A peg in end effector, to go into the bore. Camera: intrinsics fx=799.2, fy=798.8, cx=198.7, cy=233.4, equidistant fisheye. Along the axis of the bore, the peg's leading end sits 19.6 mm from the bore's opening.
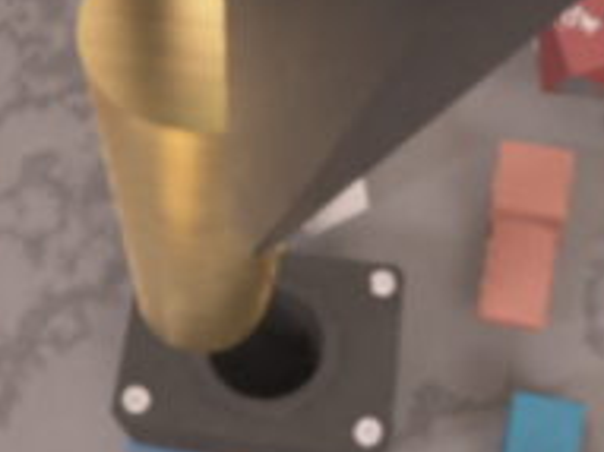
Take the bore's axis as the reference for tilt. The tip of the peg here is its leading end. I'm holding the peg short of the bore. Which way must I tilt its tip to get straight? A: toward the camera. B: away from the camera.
A
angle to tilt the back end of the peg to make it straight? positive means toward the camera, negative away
-2°
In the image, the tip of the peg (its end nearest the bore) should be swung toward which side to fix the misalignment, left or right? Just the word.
right
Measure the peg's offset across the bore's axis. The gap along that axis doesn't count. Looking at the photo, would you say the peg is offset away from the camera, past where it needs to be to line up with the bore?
Yes
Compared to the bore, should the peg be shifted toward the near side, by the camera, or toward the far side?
Toward the near side, 6.1 mm.
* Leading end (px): [202, 288]
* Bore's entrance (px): [265, 342]
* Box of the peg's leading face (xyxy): [137, 228, 267, 352]
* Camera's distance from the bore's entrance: 18.2 cm
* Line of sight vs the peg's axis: 18°
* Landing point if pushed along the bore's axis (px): [206, 318]
